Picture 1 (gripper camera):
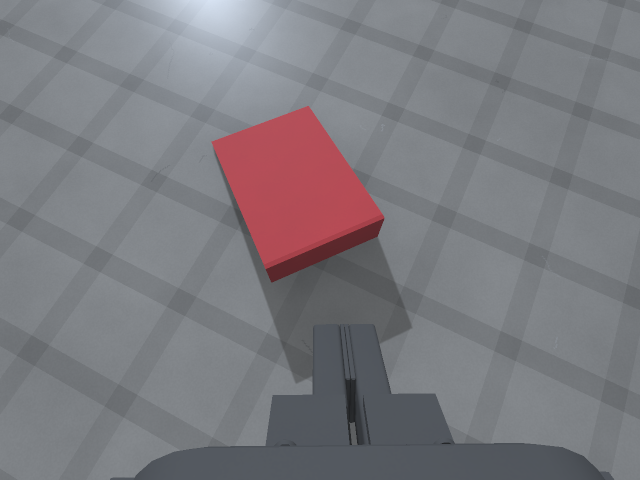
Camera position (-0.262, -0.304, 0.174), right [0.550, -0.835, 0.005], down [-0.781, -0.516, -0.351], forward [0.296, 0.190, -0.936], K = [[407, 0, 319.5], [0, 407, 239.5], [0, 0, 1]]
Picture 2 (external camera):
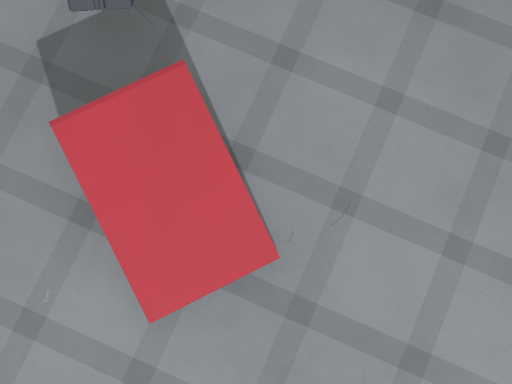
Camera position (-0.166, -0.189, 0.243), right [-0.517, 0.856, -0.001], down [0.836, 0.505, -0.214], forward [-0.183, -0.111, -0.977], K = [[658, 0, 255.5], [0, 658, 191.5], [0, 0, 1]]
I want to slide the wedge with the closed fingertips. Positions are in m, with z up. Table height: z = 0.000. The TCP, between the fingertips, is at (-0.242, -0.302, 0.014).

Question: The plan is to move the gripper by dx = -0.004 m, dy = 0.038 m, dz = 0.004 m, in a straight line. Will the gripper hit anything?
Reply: No

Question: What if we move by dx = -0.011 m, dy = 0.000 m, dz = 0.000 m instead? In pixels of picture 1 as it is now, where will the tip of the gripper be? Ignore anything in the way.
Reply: (327, 368)

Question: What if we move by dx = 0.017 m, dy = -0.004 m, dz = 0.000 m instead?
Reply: (375, 312)
